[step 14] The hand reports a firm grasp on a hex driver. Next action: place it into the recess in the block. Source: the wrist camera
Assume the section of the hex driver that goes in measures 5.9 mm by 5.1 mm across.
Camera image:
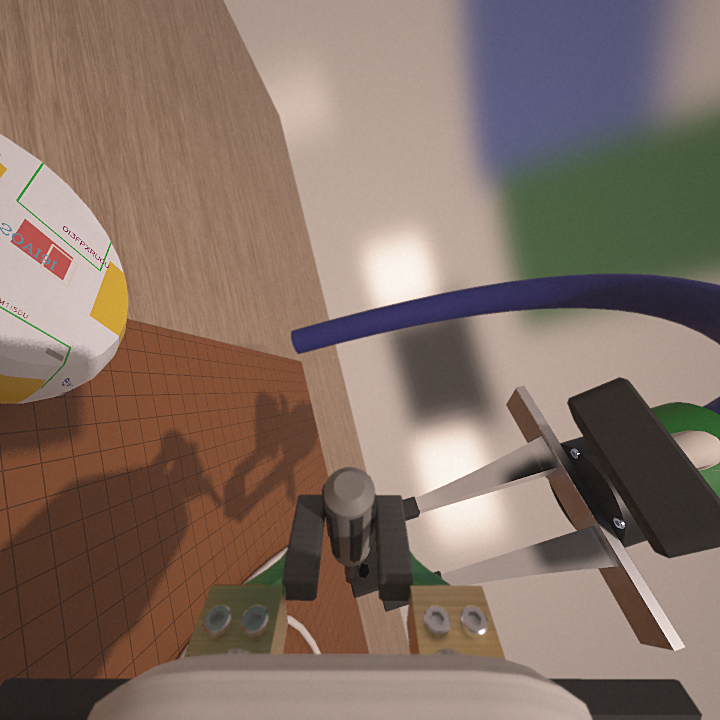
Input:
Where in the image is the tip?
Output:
(351, 577)

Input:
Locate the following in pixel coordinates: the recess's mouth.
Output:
(362, 570)

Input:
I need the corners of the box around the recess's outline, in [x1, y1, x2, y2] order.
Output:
[356, 563, 368, 577]

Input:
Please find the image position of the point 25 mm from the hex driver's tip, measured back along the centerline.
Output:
(350, 559)

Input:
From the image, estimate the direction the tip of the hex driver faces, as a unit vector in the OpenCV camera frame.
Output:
[-0.01, 0.72, 0.69]

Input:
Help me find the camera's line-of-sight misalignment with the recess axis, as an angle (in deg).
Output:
14.6

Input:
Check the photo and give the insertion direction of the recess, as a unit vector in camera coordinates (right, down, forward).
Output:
[0.26, 0.49, 0.83]

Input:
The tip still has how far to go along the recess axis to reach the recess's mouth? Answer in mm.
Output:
Can't tell exactly when looking along the axis: roughly 0 to 15 mm. A side view would settle it.

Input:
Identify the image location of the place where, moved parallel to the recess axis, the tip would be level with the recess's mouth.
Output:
(354, 577)

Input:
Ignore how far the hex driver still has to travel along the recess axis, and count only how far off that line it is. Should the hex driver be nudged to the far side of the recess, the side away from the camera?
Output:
No

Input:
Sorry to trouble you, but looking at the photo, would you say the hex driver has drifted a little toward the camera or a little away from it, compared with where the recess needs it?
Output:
away

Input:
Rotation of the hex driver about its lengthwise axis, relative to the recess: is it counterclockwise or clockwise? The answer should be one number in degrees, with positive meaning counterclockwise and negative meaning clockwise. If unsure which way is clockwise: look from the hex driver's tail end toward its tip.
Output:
-5.2

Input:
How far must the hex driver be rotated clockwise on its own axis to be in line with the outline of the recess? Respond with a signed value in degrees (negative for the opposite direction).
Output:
-5.2

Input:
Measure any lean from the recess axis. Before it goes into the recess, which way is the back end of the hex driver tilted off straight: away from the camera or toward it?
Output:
The back end is tilted 16.7° toward the camera.

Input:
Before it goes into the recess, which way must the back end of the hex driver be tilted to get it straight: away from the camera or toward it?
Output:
The back end must be tilted 16.7° away from the camera.

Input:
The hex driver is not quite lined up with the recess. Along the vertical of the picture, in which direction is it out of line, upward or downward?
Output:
Downward

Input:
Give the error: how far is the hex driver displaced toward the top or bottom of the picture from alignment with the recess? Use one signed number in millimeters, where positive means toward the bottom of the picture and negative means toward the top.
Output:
+2 mm

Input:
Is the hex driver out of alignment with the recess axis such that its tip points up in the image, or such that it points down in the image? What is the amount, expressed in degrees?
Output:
14.5 degrees down

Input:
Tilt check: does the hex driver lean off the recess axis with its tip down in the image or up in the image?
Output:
Down
